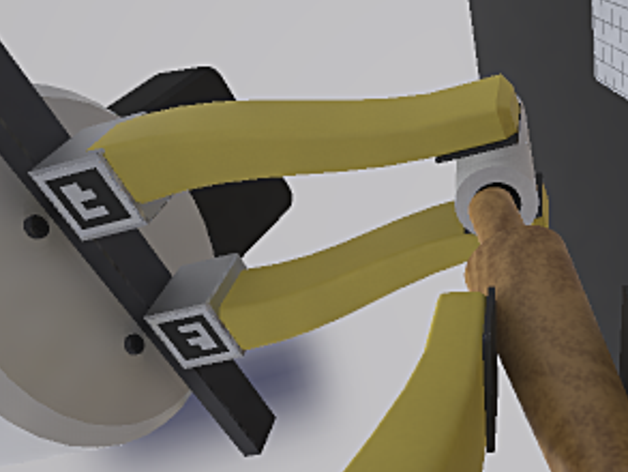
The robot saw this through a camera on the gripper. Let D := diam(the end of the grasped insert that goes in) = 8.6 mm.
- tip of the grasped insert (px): (490, 205)
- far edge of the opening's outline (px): (497, 225)
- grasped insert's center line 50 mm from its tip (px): (587, 430)
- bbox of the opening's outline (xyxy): [472, 182, 521, 225]
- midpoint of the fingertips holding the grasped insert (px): (558, 337)
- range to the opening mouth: 13.5 cm
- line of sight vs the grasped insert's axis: 42 degrees
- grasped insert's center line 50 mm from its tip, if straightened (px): (497, 403)
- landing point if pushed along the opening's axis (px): (489, 191)

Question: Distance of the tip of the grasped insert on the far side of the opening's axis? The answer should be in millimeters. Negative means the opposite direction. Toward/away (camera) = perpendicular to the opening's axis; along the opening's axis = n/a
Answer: -2.8

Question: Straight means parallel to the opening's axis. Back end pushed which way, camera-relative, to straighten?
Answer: Toward the camera.

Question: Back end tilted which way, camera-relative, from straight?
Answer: Away from the camera.

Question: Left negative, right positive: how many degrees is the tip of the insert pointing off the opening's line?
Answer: -14°

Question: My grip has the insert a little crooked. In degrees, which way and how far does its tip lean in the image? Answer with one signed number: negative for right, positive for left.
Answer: 14°

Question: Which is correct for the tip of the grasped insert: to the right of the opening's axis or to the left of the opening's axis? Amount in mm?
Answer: left, 1.3 mm

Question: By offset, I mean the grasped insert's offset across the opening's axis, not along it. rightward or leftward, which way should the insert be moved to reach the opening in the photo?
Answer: rightward
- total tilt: 17 degrees
